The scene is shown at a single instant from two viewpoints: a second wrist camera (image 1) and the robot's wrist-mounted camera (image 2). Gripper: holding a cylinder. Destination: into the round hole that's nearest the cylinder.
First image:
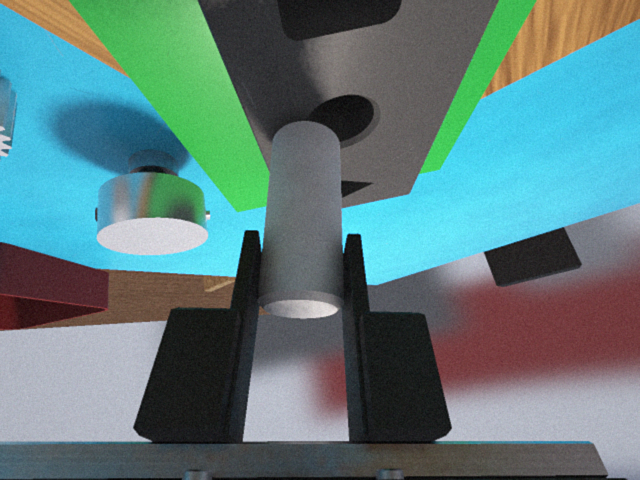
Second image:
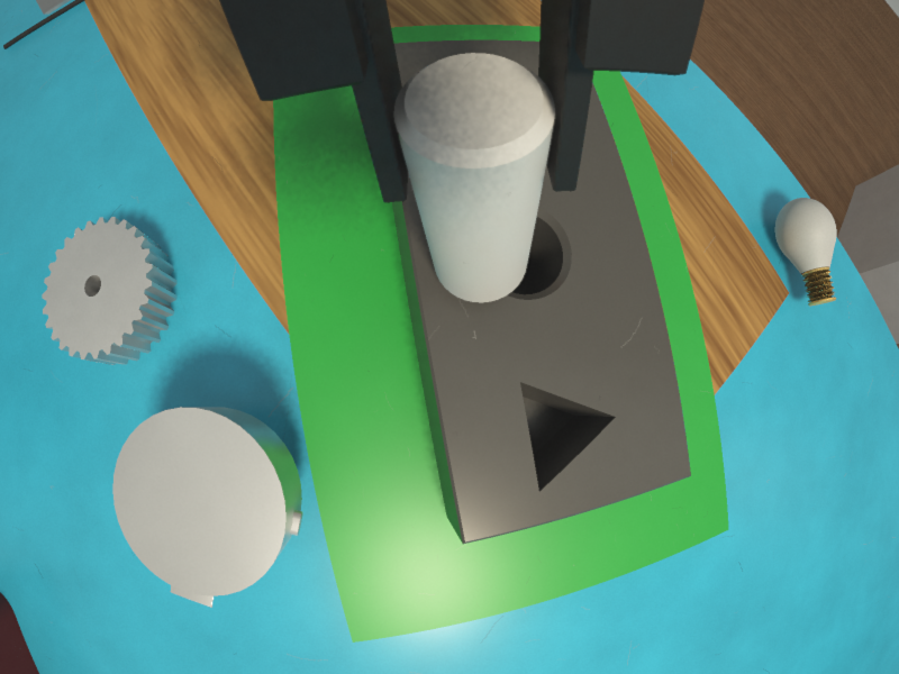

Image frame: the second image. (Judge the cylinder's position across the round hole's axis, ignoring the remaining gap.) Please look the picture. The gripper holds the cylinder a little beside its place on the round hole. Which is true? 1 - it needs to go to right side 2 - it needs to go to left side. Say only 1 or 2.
1
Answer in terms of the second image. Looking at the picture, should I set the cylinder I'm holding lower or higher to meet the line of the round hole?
higher
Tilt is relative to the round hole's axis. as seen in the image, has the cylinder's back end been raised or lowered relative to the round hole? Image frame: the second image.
it's been raised.
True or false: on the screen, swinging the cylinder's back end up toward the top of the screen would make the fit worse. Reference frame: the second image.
True
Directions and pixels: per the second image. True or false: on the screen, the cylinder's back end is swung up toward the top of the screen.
True
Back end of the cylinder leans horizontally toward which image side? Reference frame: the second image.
Left
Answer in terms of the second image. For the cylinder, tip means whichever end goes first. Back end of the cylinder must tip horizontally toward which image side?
Right
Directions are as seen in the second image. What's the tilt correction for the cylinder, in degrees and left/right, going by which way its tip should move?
12° left
